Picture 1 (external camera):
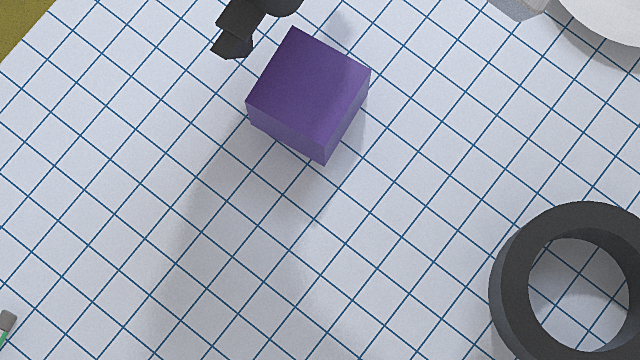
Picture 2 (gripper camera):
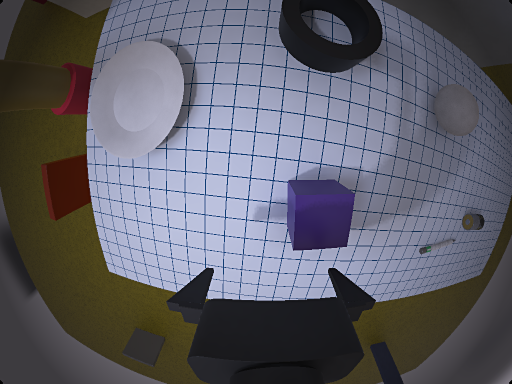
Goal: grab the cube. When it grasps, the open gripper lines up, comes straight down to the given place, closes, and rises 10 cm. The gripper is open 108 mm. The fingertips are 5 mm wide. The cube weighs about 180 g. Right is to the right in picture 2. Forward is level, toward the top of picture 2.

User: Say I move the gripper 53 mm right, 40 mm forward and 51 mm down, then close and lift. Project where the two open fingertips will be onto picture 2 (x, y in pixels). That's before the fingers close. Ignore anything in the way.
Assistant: (270, 211) and (362, 210)

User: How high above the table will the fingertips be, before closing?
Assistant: 30 mm

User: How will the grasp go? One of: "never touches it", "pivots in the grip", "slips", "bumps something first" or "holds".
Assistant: holds

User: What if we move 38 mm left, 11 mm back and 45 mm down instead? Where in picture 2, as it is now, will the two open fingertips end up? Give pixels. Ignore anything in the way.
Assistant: (192, 250) and (284, 254)
